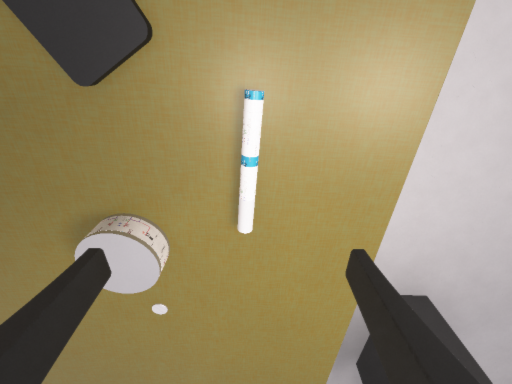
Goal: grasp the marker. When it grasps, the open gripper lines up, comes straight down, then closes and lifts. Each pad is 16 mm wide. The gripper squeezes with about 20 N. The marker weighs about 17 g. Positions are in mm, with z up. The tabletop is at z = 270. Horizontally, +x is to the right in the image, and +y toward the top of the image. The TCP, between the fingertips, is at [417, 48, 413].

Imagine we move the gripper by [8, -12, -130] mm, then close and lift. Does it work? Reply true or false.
false
